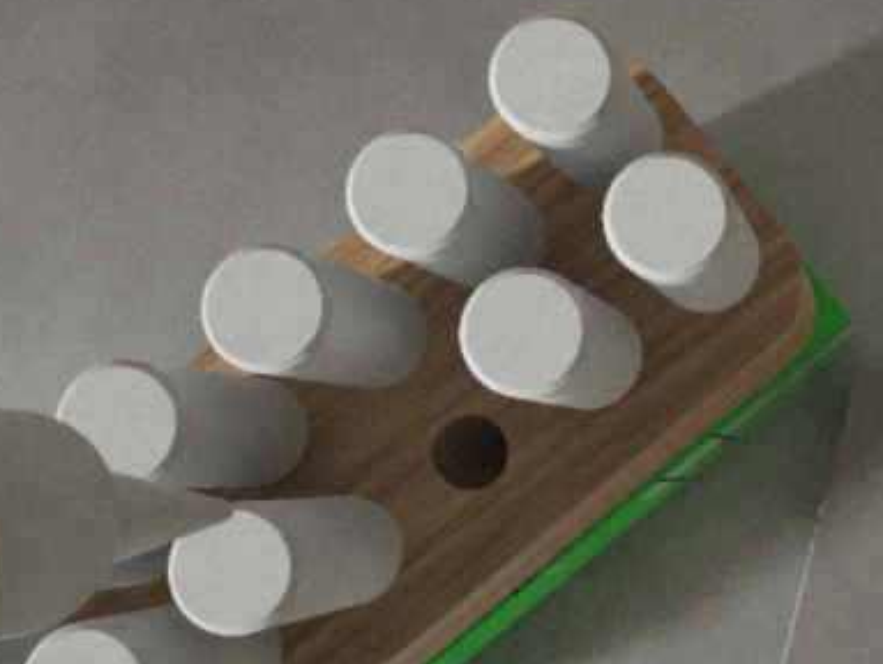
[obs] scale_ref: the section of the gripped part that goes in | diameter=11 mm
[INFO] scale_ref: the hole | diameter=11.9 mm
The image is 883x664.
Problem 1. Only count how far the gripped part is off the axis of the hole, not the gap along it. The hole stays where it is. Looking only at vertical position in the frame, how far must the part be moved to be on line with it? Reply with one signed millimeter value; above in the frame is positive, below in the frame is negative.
+6 mm

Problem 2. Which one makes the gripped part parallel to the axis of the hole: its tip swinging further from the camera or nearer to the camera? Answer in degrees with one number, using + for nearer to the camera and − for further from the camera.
-0.8

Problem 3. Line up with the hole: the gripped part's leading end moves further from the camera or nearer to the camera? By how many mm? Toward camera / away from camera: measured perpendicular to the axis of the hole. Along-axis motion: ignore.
0 mm

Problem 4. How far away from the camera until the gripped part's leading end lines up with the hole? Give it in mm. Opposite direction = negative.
0

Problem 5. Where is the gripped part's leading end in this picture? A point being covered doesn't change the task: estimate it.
x=222, y=511

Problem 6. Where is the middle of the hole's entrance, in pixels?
x=470, y=452

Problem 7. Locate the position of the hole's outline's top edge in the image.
x=470, y=414

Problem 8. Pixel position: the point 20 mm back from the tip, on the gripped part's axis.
x=117, y=516

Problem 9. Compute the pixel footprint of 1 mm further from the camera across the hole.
6.4

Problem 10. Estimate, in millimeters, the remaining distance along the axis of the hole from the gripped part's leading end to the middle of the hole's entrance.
89 mm

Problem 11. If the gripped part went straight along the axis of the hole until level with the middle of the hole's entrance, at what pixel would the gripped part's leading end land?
x=467, y=493
